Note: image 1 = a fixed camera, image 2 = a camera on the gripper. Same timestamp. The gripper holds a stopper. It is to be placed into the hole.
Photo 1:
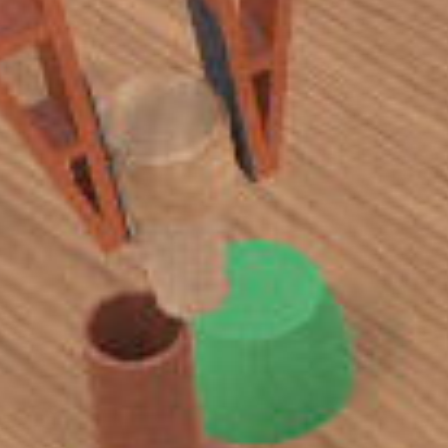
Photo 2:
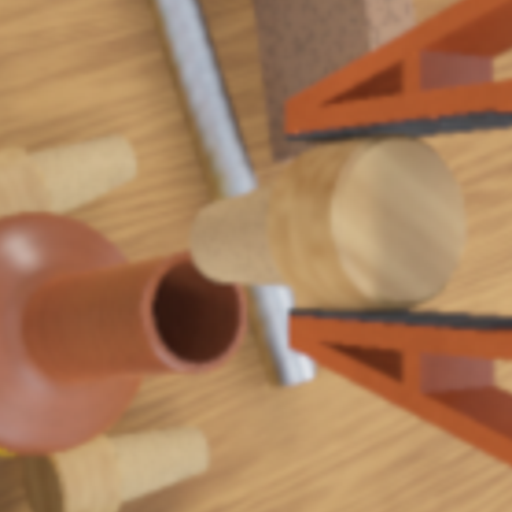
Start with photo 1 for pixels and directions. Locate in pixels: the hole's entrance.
[134, 326]
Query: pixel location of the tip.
[191, 293]
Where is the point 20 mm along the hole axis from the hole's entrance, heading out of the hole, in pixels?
[126, 252]
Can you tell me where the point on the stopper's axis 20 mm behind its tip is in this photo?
[177, 219]
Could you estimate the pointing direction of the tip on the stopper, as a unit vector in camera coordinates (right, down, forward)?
[0.03, 0.68, 0.73]
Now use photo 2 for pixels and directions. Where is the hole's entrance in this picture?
[197, 311]
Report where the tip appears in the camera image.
[223, 241]
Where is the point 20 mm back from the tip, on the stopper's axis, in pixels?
[292, 233]
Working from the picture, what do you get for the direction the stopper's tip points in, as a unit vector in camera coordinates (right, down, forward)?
[-0.59, 0.04, 0.81]
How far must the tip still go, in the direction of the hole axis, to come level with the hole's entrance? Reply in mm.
5.6 mm
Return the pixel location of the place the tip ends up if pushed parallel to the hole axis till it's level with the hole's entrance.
[205, 245]
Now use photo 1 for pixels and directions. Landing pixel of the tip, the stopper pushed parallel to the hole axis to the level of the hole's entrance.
[193, 313]
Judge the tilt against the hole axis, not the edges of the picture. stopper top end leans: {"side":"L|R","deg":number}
{"side":"L","deg":3.1}
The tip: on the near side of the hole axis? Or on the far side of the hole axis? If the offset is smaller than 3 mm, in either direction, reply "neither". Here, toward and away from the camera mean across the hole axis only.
neither
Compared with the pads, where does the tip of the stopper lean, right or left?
Left
